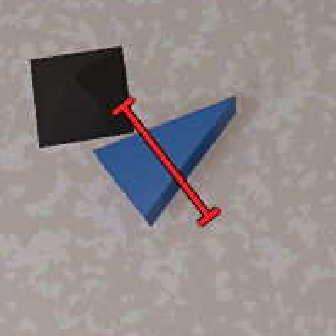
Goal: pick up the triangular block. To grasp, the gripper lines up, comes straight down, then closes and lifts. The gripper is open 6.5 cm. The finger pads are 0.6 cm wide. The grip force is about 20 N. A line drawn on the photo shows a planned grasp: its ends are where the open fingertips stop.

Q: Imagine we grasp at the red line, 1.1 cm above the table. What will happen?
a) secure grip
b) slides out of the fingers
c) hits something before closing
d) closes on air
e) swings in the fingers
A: a
